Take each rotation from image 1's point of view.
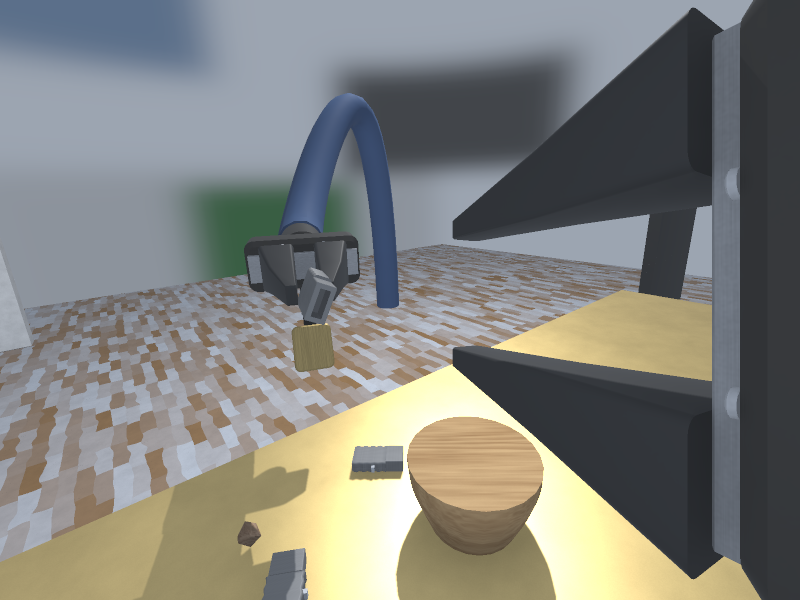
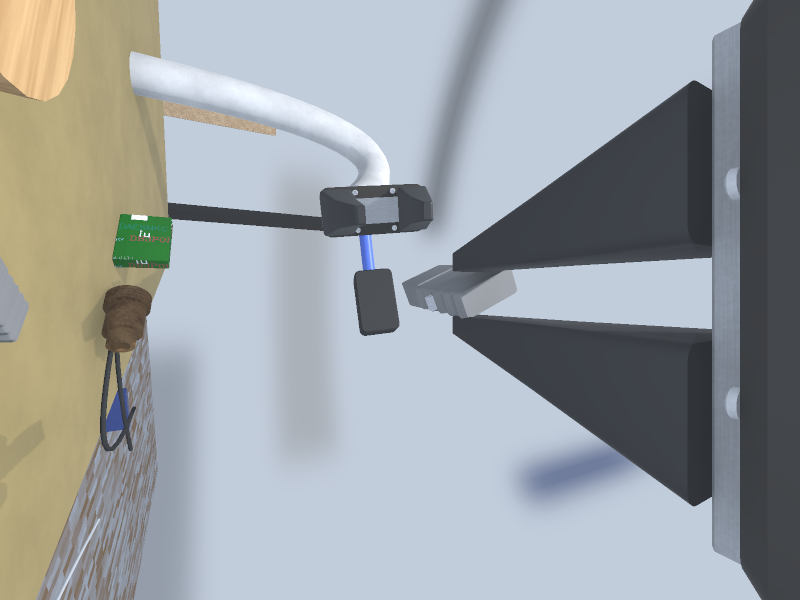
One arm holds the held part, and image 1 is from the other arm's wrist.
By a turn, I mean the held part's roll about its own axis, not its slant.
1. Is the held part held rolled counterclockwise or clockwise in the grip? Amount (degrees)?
clockwise, 24°
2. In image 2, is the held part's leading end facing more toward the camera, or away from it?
away
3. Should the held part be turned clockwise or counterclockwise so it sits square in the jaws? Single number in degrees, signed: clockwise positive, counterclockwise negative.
-24
